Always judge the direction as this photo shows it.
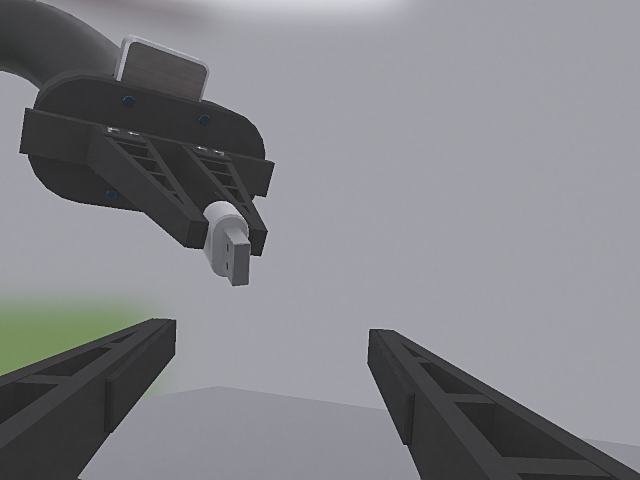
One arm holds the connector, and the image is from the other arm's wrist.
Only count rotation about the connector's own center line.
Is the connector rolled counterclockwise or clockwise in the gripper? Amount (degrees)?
Counterclockwise, 13°

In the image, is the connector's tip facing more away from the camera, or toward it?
Toward
